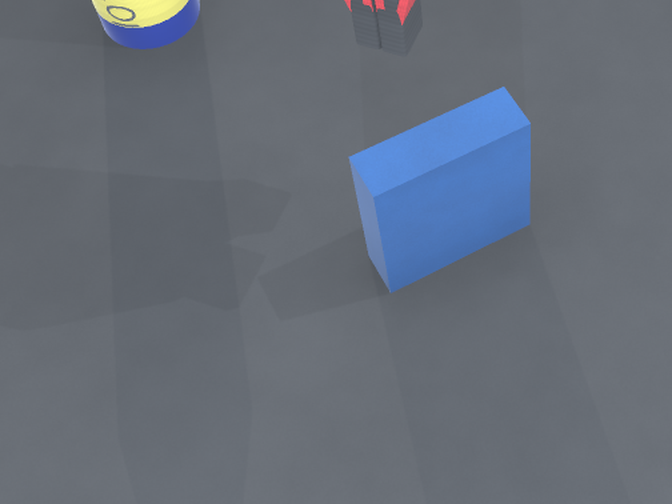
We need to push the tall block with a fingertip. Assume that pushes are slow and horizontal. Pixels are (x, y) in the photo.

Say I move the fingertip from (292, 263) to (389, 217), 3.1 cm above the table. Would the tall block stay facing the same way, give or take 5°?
Yes.
